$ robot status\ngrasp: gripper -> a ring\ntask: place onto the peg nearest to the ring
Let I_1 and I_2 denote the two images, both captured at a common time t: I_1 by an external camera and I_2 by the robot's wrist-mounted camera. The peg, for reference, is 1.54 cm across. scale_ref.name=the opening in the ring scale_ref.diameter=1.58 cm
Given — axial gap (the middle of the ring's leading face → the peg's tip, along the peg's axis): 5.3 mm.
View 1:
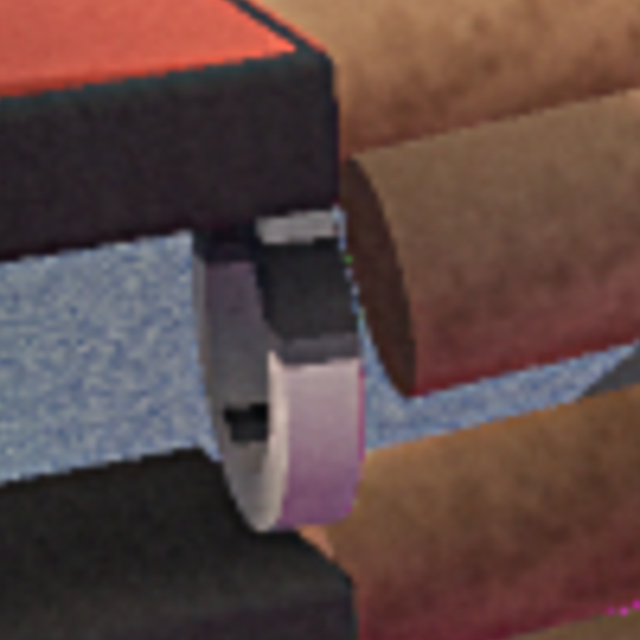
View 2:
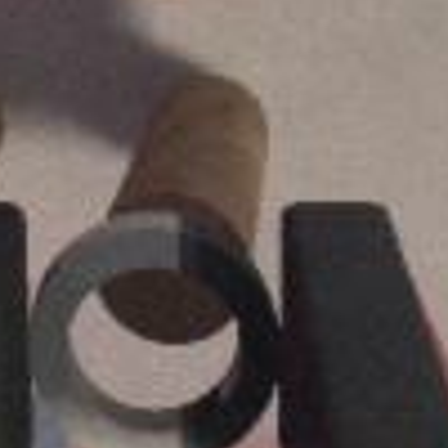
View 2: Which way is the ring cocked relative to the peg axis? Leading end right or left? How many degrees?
6.7° left
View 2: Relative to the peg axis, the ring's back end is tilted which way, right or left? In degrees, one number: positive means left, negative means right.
-6.7
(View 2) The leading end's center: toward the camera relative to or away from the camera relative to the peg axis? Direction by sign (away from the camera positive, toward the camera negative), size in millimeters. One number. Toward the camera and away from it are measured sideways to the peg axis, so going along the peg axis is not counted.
4.0
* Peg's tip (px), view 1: (377, 278)
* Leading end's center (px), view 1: (314, 334)
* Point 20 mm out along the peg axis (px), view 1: (63, 353)
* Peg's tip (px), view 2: (170, 269)
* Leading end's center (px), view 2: (153, 329)
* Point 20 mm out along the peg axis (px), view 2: (144, 356)
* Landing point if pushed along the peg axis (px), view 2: (159, 307)
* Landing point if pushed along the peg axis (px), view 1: (397, 314)
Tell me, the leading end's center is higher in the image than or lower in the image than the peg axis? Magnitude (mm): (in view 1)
2.4 mm lower
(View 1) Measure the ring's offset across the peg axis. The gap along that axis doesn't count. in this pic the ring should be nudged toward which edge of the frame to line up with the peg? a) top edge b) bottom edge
a
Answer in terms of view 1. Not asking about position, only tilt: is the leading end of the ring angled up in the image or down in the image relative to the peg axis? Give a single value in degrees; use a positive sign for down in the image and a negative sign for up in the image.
6.3
